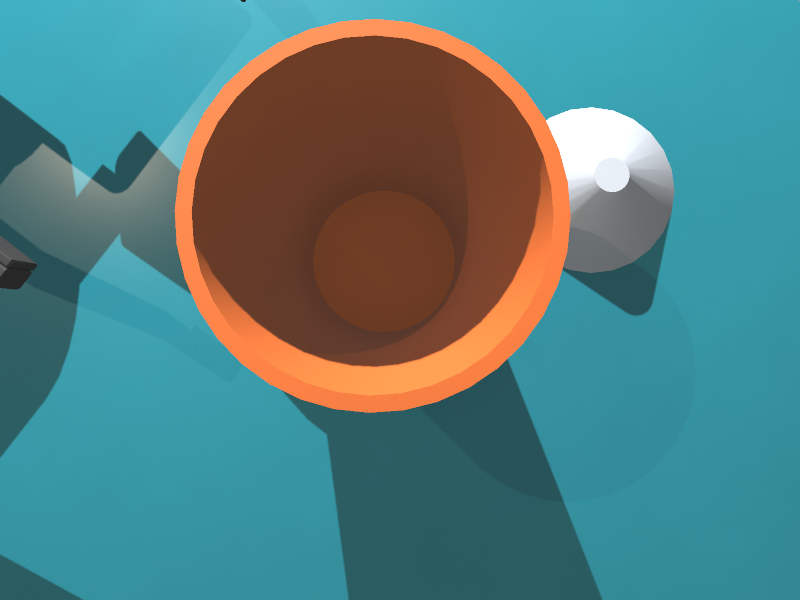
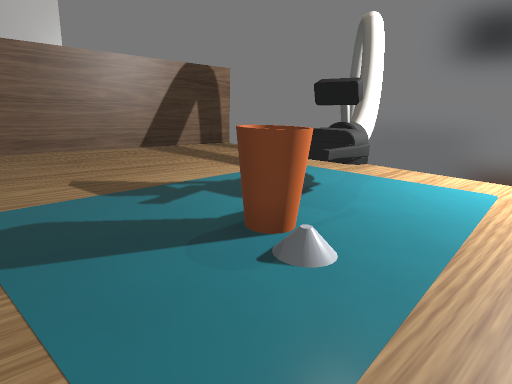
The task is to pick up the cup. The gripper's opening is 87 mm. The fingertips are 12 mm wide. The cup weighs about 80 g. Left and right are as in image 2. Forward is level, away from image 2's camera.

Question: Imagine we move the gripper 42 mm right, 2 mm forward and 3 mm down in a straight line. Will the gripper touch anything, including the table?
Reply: No.
